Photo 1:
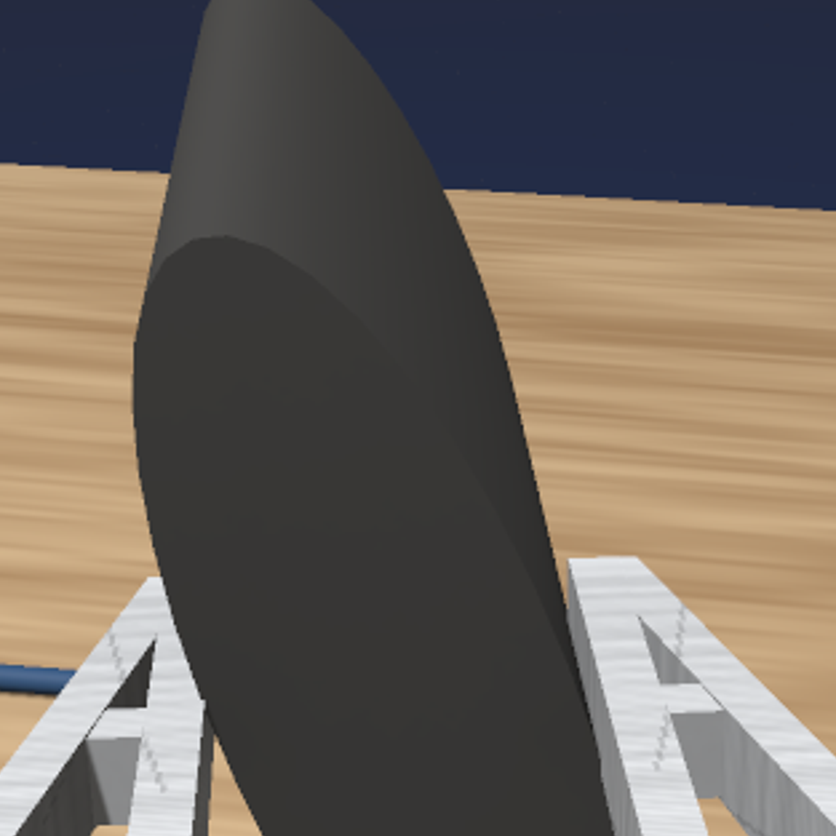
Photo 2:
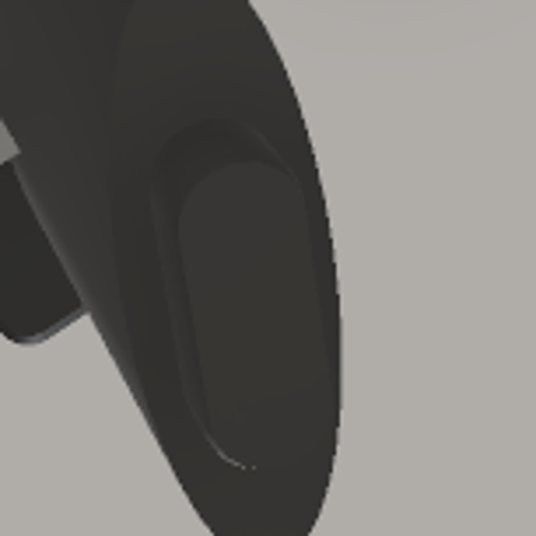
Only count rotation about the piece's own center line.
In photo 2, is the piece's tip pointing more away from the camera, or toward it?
toward
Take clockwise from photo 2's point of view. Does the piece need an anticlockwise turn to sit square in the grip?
yes
